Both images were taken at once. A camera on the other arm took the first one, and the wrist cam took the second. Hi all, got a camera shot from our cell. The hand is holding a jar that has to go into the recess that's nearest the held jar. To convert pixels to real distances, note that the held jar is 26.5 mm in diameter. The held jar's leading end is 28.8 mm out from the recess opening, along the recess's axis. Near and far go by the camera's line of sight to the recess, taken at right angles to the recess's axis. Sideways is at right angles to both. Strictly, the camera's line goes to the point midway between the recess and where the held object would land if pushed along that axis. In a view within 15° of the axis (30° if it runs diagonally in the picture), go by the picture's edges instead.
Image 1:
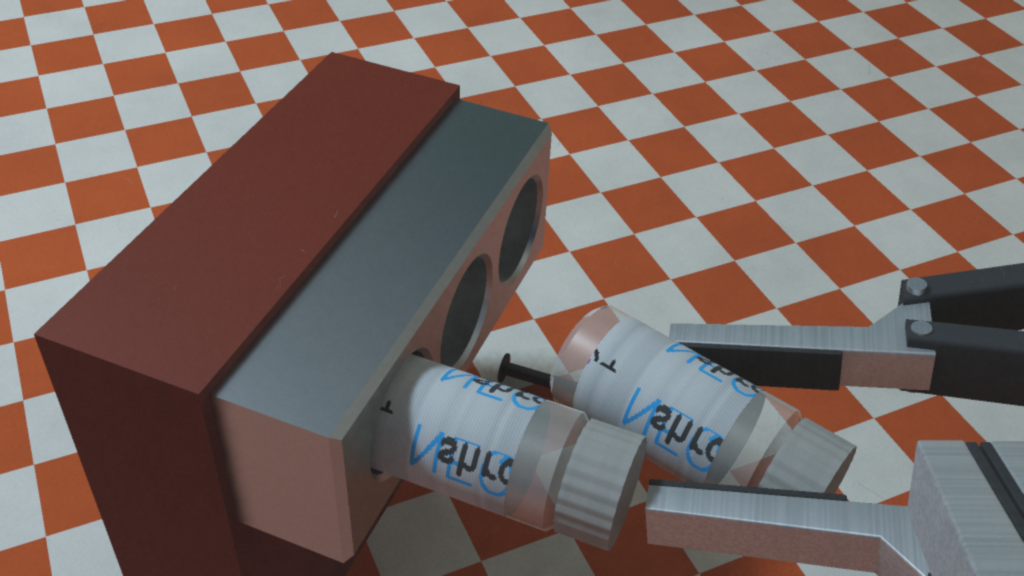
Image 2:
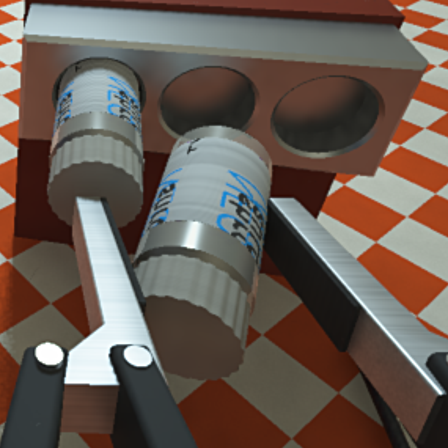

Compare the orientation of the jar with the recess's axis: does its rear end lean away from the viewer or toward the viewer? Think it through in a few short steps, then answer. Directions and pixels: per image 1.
If it were straight, the jar would be seen about 79° from end-on
It's seen about 71° from end-on
Its rear end leans 79 - 71 = 8° toward the viewer, so its leading end points away from the viewer
Answer: toward
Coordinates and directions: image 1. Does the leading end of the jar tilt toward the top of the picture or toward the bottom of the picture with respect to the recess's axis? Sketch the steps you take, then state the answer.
Leading end at [578, 350]
50 mm back along its center line: [764, 459]
If it were straight, that would be at [785, 416]
The difference has a component of 46.8 px toward the bottom of the picture
At about 4.5 px/mm, that's 46.8 / 4.5 = 10.4 mm
Its rear end leans asin(10.4 / 50) = 12° that way, so its leading end points toward the top of the picture
Answer: up
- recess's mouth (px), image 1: [467, 314]
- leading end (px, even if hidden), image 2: [220, 160]
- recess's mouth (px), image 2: [207, 107]
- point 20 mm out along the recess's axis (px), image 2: [216, 142]
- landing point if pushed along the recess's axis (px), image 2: [207, 107]
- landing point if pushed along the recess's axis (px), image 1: [467, 315]
